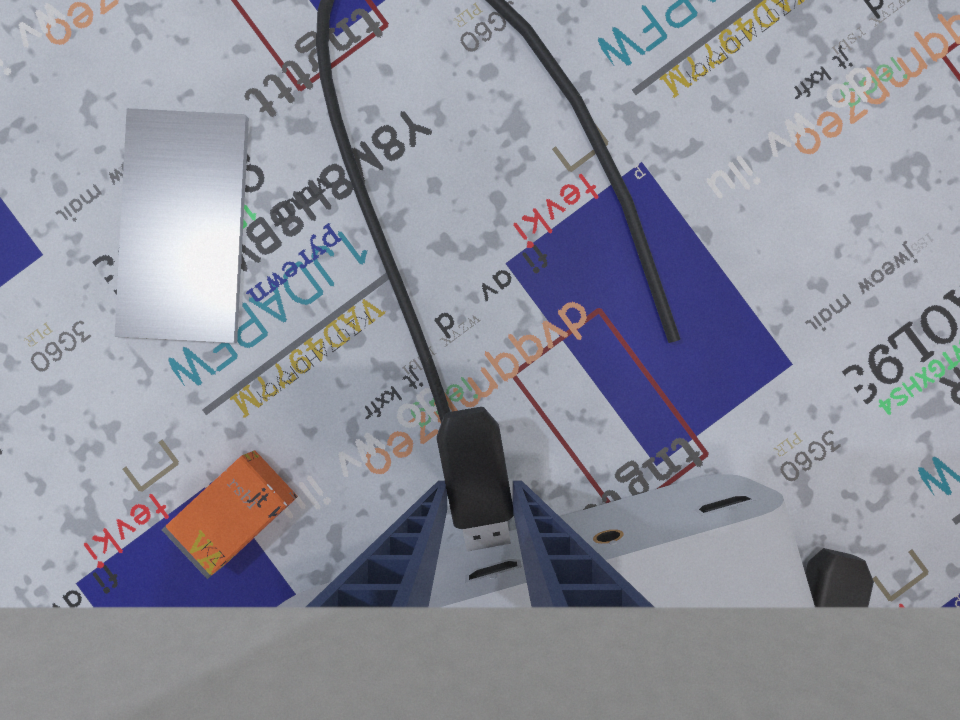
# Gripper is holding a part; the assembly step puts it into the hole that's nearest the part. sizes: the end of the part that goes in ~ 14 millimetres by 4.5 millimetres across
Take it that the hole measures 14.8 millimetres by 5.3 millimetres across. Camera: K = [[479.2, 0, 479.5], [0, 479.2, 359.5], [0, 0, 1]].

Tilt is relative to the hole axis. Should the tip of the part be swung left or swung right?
It should be swung right.
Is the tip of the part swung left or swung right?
It's swung left.
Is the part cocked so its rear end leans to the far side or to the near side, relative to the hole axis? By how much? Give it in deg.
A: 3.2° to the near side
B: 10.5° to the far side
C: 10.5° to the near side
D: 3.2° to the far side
C
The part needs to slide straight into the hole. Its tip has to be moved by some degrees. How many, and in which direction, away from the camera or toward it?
10.5 degrees, toward the camera.
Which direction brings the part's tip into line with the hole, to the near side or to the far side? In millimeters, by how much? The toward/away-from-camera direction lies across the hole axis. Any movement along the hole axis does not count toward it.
near side, 8.5 mm
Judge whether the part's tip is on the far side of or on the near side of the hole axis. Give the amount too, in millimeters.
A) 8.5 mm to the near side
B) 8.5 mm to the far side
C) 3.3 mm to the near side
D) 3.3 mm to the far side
B
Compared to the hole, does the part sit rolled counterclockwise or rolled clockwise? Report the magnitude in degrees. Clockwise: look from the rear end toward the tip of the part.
0.0°
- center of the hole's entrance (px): (493, 569)
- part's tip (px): (488, 544)
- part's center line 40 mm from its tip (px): (466, 424)
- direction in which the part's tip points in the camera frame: [0.17, 0.97, 0.17]
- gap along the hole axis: 4.4 mm
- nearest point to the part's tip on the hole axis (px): (489, 555)
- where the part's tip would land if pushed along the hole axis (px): (492, 557)
